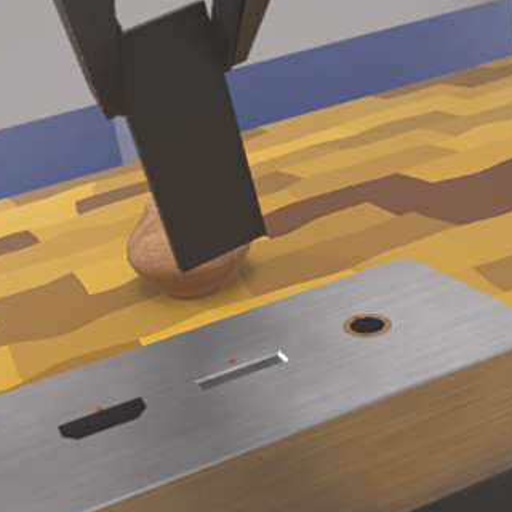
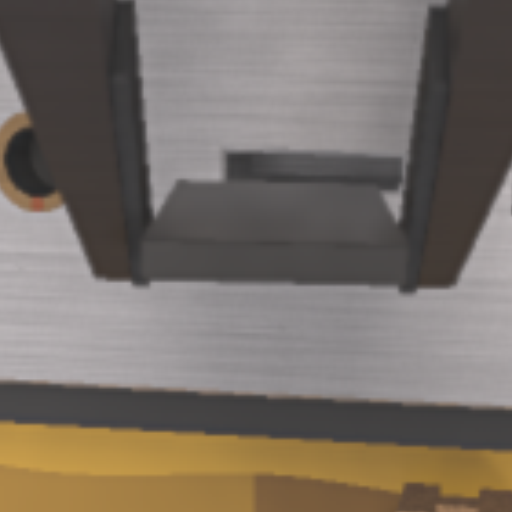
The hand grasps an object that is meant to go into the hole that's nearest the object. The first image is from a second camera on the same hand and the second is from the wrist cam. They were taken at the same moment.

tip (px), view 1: (222, 252)
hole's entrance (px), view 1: (241, 370)
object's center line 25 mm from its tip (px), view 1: (194, 160)
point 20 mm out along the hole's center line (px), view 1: (231, 307)
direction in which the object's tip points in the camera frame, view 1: [0.31, 0.81, 0.50]
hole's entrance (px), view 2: (313, 172)
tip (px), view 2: (276, 197)
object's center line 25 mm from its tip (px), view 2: (276, 221)
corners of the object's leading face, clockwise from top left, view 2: (177, 179), (376, 184), (374, 216), (177, 211)
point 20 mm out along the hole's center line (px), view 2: (294, 184)
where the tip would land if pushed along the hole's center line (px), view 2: (312, 173)
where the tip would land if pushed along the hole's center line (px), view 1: (241, 370)
